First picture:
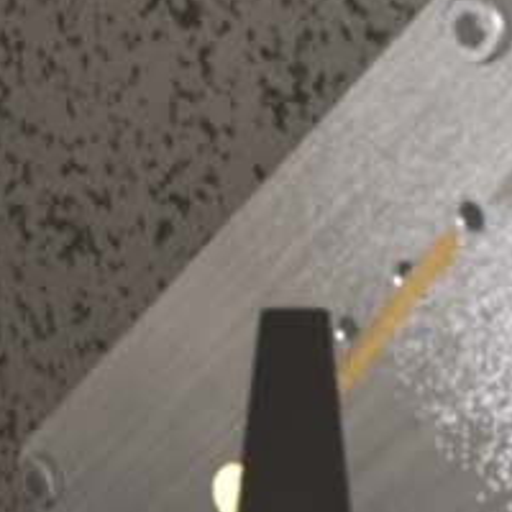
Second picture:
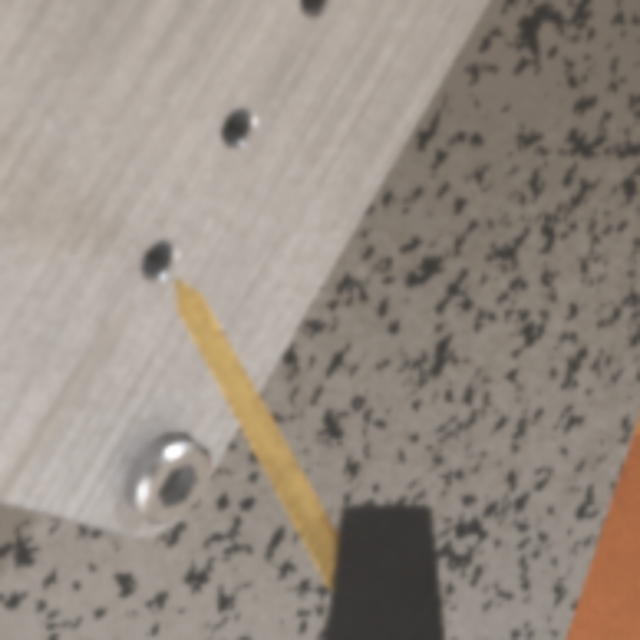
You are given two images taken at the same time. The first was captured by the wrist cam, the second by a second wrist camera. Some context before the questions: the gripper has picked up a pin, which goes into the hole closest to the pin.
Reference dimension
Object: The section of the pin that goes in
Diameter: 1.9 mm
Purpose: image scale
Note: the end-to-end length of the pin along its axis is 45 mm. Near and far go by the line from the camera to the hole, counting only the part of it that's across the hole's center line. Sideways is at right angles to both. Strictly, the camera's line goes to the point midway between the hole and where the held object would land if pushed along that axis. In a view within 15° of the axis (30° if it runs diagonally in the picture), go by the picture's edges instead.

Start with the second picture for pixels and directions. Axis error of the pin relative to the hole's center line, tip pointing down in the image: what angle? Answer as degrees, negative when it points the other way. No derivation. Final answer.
-14
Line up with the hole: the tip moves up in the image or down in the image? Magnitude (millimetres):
0.4 mm up
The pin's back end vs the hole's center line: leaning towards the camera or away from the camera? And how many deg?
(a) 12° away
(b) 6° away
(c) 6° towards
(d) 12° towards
d
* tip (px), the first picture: (457, 230)
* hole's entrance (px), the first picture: (470, 217)
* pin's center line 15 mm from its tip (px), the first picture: (401, 299)
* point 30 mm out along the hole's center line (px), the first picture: (243, 328)
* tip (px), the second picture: (177, 280)
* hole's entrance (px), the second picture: (160, 260)
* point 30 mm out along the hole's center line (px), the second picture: (455, 482)
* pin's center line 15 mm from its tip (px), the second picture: (249, 409)
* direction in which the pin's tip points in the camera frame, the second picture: [-0.39, -0.39, 0.84]
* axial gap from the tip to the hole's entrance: 2.9 mm
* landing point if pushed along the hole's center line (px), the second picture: (152, 261)
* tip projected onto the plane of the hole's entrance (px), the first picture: (475, 221)
